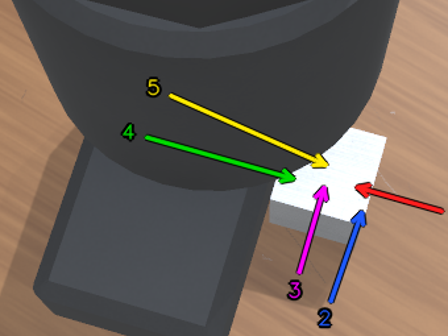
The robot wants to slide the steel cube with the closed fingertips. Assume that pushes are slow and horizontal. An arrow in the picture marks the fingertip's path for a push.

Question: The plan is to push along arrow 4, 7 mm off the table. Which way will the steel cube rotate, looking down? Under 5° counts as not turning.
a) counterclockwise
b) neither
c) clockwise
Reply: b
